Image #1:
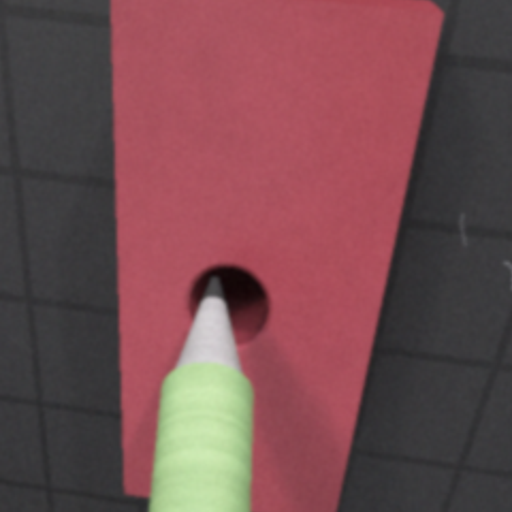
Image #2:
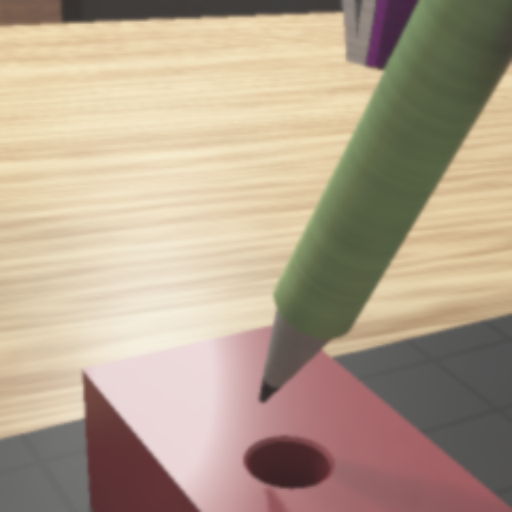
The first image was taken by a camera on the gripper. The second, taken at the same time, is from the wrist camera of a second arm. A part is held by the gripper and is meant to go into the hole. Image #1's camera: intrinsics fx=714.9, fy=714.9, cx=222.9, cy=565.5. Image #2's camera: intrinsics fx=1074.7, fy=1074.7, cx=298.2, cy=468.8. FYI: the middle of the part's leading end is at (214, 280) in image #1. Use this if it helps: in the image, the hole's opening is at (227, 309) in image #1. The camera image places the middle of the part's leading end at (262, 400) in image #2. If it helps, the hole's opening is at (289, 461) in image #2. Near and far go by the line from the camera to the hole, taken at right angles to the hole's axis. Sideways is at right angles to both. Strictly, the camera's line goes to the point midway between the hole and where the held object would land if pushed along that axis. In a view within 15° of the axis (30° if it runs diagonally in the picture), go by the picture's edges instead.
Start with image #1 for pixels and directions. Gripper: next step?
Tilt the part's rear end 15° to the left and 19° nearer to the camera, pivoting on its leading end. Shift the part 5.0 mm to the right and 8.6 mm further from the camera. Then push it straight in.
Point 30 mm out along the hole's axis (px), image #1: (204, 367)
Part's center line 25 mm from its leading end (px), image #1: (208, 375)
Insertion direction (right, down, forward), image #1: [0.16, -0.65, 0.75]
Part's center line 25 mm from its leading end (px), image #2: (305, 322)
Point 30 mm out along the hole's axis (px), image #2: (298, 340)
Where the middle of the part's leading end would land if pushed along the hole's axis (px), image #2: (259, 440)
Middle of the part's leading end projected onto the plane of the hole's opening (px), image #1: (223, 263)

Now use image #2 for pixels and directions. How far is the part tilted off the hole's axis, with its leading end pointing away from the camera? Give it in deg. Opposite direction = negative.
15
